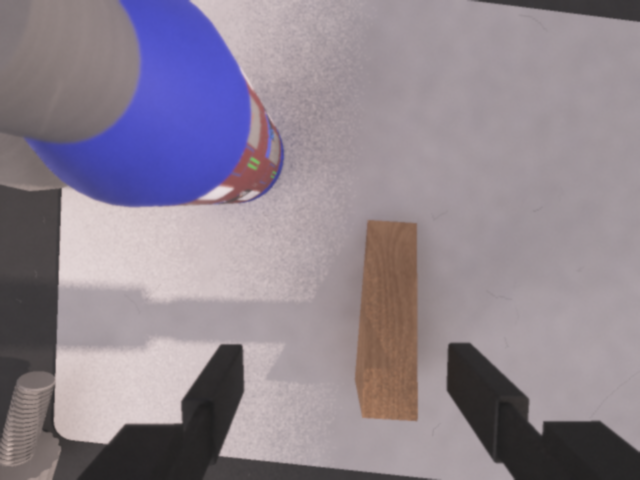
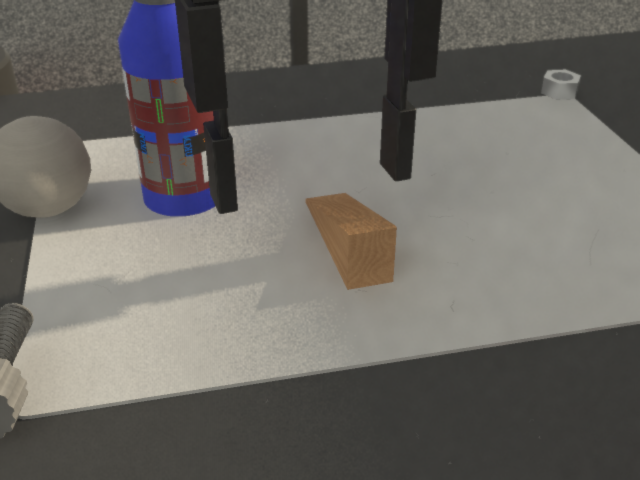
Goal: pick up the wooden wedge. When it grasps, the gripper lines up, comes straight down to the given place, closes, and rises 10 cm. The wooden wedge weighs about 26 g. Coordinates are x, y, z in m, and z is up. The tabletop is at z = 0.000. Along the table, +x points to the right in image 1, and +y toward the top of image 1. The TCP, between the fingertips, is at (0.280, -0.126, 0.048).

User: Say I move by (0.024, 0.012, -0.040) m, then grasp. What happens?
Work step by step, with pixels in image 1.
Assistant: Open fingertips: (305, 308) and (465, 307)
Their height above the table: 0.007 m
Way in: clear.
The fingers overlap it by 0.016 m from their tips.
Width at the pads: 0.025 m
Once gripped, the pads press on it head-on.
Weight: about 26 g
Center of mass: (386, 333), 0.011 m horizontally from the middle of where it's gripped
The pads can hold that.
Answer: It's held firmly, and lifts cleanly.

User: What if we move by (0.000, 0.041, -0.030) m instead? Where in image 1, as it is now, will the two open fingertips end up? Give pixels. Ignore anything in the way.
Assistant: (255, 257) and (427, 256)

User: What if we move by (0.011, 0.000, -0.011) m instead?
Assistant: (274, 356) and (462, 355)

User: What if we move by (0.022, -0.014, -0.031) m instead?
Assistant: (301, 365) and (466, 364)

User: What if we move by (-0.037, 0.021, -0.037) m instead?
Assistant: (185, 295) and (348, 294)

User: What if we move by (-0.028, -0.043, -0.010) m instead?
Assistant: (189, 448) and (372, 447)

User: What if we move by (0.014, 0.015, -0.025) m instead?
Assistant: (284, 314) and (459, 313)

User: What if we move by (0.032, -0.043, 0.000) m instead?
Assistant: (322, 465) and (518, 464)
